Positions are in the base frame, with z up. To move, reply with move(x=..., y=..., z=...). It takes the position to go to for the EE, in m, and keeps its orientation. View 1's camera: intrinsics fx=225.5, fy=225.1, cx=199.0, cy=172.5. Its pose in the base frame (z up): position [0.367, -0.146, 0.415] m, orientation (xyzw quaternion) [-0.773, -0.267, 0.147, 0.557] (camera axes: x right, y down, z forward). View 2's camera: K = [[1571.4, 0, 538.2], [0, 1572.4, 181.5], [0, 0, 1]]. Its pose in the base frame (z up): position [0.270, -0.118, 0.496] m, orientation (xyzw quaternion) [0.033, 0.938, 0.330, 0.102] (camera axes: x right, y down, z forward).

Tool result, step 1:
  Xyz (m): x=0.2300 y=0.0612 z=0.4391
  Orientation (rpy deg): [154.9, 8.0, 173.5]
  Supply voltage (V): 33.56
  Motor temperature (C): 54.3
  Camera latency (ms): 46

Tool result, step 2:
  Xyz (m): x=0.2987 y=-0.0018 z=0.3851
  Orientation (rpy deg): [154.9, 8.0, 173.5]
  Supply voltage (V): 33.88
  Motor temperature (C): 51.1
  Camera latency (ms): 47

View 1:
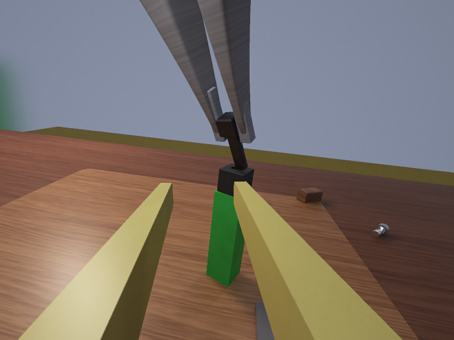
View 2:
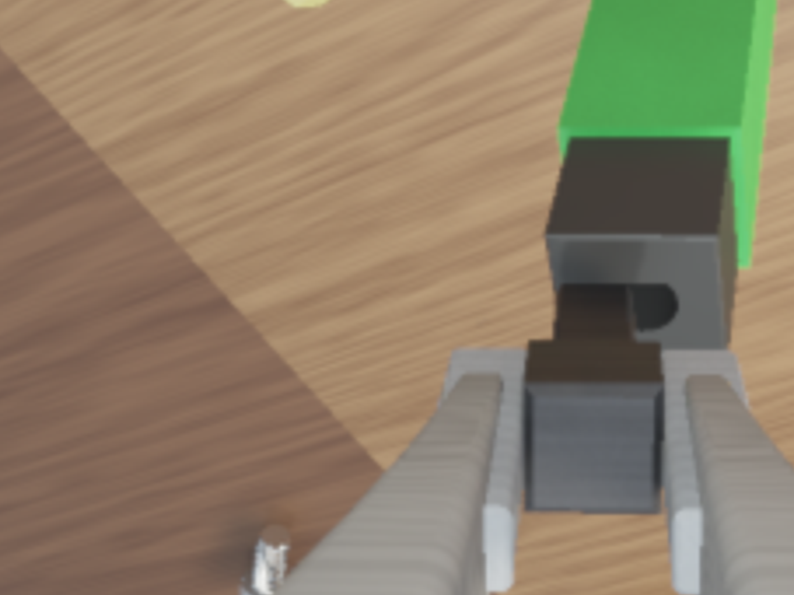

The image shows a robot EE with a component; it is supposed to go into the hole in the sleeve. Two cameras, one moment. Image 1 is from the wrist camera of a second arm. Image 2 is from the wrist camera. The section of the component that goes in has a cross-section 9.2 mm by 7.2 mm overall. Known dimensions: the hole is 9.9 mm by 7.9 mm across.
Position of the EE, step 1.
x=0.2300 y=0.0612 z=0.4391

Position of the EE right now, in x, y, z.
x=0.2987 y=-0.0018 z=0.3851

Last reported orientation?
[154.9, 8.0, 173.5]

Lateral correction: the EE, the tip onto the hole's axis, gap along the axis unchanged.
move(x=0.2941, y=0.0003, z=0.3851)
